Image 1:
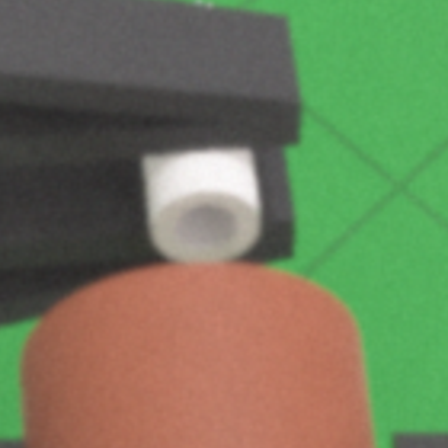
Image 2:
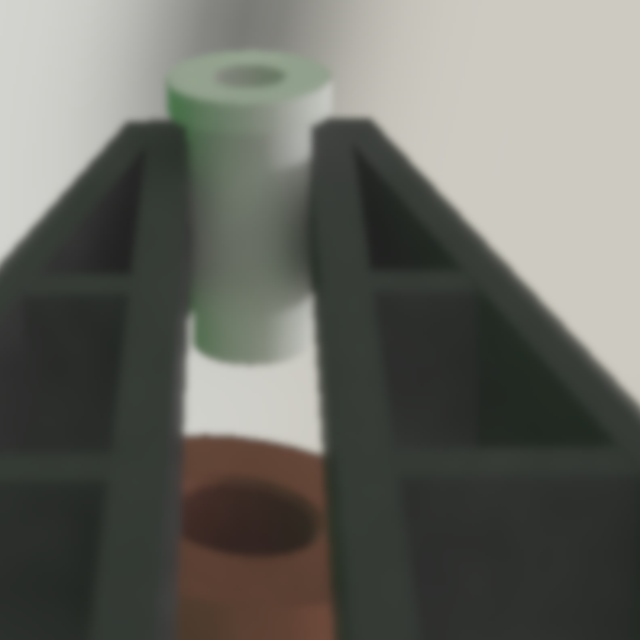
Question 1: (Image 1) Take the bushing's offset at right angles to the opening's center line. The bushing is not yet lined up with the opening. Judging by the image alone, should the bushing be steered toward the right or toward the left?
Toward the left
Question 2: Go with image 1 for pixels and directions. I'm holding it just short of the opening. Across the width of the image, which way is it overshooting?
To the right.
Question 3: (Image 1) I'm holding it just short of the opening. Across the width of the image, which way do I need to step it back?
To the left.
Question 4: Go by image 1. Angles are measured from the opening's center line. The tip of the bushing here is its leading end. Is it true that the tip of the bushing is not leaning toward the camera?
No
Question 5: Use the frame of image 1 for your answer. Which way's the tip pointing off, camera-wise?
Toward the camera.
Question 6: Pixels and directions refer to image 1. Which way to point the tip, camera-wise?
Away from the camera.
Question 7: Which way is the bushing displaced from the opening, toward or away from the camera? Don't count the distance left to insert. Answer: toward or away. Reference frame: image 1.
away
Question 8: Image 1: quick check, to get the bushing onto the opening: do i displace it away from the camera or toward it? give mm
toward the camera, 0.9 mm
